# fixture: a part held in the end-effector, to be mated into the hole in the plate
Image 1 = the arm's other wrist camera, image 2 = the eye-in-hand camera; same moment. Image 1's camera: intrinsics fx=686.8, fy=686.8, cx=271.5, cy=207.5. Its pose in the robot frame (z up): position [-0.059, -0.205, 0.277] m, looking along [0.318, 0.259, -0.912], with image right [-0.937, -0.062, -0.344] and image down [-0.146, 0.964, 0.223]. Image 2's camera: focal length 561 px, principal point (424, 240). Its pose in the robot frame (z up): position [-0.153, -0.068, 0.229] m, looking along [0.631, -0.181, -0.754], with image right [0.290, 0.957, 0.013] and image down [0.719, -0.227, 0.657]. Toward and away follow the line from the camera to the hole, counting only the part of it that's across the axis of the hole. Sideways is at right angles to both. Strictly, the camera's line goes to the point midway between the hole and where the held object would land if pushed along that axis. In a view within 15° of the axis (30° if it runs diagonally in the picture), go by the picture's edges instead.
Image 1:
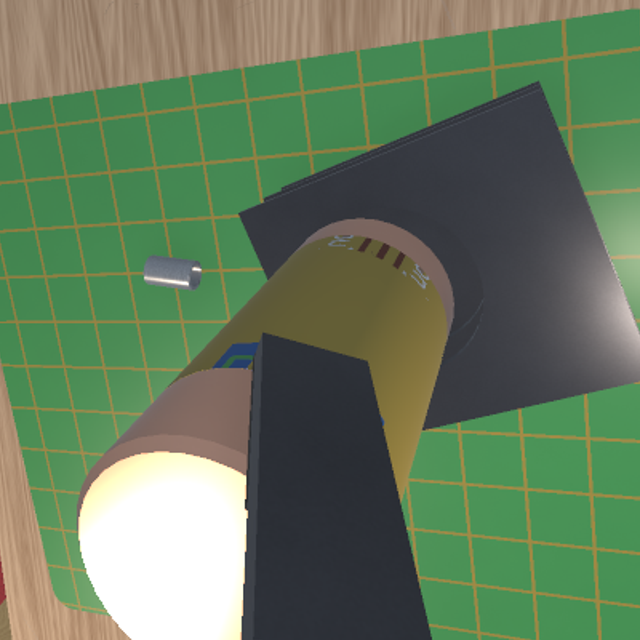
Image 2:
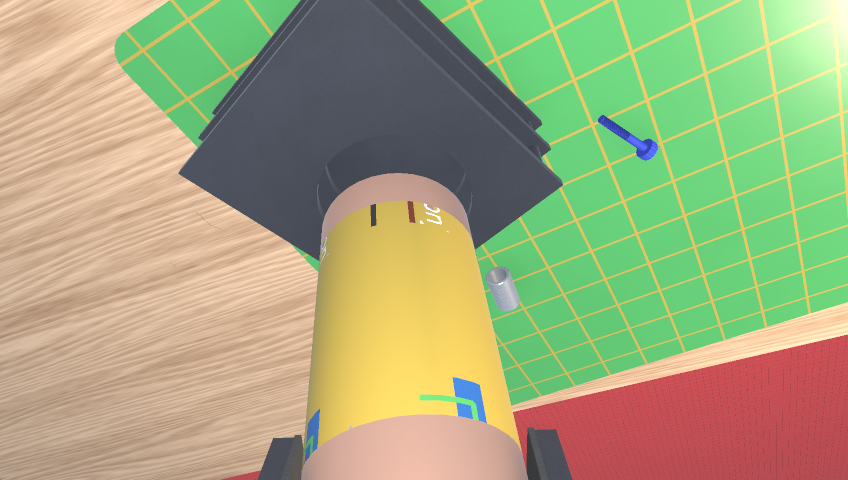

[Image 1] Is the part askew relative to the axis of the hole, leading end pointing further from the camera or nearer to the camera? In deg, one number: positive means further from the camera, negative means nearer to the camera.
-4.0
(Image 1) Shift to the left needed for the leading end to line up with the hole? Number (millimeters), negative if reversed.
-6
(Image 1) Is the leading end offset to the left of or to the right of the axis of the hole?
left
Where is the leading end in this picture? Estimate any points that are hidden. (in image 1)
(368, 296)
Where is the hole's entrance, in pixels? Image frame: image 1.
(391, 293)
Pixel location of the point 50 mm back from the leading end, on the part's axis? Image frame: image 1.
(325, 371)
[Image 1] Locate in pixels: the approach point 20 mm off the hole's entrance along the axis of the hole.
(380, 314)
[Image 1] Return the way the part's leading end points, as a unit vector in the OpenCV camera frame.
[0.36, -0.29, 0.89]
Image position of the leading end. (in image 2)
(395, 231)
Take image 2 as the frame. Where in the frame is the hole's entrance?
(394, 202)
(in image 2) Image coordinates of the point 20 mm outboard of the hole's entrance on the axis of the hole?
(393, 235)
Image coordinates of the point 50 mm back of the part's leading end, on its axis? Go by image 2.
(403, 329)
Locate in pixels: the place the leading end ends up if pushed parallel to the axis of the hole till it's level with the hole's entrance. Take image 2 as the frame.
(396, 214)
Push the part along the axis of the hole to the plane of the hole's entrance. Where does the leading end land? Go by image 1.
(374, 286)
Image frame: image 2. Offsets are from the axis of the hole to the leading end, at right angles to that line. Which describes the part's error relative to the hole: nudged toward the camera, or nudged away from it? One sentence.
It's nudged away from the camera.
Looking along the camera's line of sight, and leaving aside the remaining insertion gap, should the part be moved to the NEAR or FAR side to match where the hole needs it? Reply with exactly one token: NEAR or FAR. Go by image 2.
NEAR
